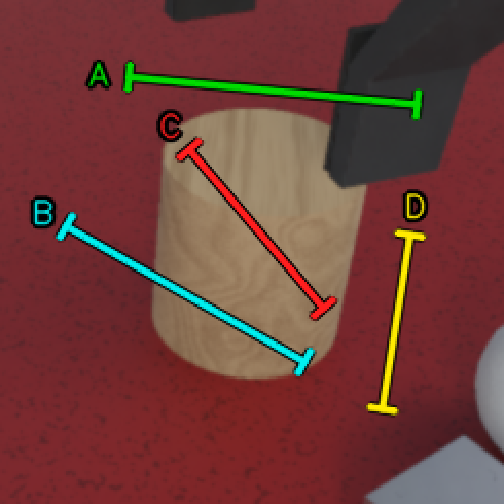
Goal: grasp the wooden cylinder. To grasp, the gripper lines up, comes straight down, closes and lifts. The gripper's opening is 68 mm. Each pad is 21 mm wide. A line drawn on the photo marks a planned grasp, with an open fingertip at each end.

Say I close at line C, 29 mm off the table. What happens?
It's held firmly, and lifts cleanly.
